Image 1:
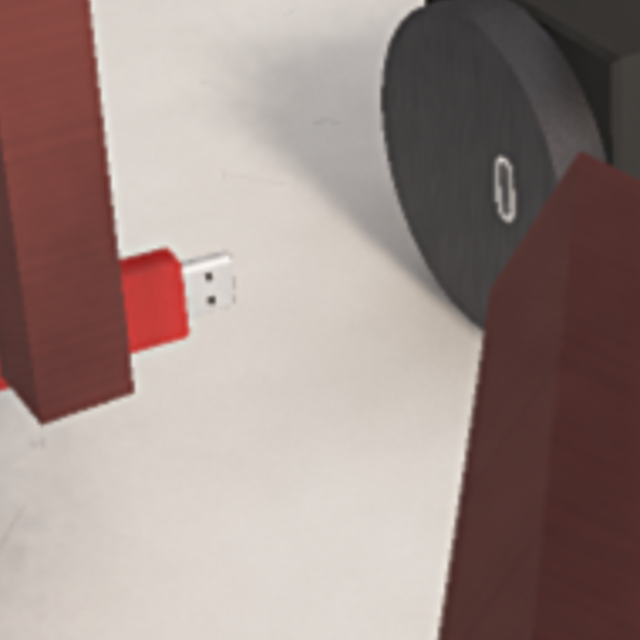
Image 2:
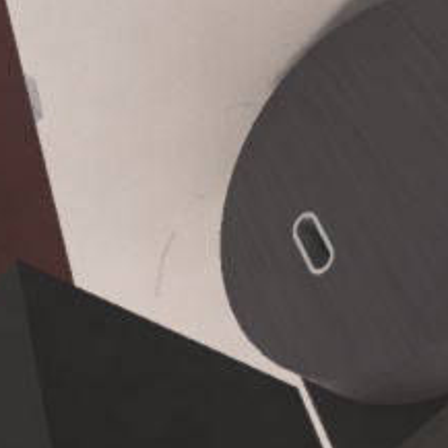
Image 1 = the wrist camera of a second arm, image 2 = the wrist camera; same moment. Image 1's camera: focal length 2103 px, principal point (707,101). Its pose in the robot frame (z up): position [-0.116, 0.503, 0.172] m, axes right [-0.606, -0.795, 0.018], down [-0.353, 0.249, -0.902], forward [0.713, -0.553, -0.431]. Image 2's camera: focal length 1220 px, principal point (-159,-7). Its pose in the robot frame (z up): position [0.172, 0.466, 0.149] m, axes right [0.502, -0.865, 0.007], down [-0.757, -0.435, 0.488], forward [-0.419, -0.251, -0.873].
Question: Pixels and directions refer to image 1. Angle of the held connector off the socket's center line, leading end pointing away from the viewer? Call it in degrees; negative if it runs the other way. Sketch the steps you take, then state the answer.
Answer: Leading end at (231,277)
10 mm back along its center line: (157,297)
If it were straight, that would be at (160,300)
The difference has a component of 2.2 px away from the viewer
At about 2.47 px/mm, that's 2.2 / 2.47 = 0.9 mm
Its tail end leans asin(0.9 / 10) = 5° that way, so its leading end points toward the viewer
Final answer: -5
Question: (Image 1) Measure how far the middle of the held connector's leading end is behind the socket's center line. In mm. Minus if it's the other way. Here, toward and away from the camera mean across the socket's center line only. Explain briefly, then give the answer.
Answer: Image 1: leading end at (231,277), socket at (505,189)
Image 2: leading end at (33,102), socket at (313,242)
Let g be the gap along the axis, d the offset away from image 1's camera, and s the offset downward in image 1
s ≈ 0.1 mm
In image 1 it looks 38.1 mm out along the axis: 0.89 g + 0.46 d = 38.1
In image 2 it looks -0.1 mm across the axis (down is positive): -1.0 d + 0.1 s = -0.1
Solving: g = 42.8 mm, d = 0.1 mm
Final answer: 0.1
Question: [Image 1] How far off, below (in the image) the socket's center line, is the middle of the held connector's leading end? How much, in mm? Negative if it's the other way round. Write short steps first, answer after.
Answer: Leading end at (231,277), socket at (505,189)
Gap along the axis ≈ 43.0 mm
Pushed straight in, it lands at (505,189)
Its miss has a component of 0.4 px toward the bottom of the picture
Scale that way ≈ 6.93 px/mm
Offset = 0.4 / 6.93 = 0.1 mm
Final answer: 0.1
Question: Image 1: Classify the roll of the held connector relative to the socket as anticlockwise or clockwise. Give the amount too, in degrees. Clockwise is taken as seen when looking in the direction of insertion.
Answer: 1° clockwise
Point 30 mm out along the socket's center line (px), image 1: (318,249)
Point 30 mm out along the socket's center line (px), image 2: (122,147)
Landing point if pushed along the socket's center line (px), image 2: (313,241)
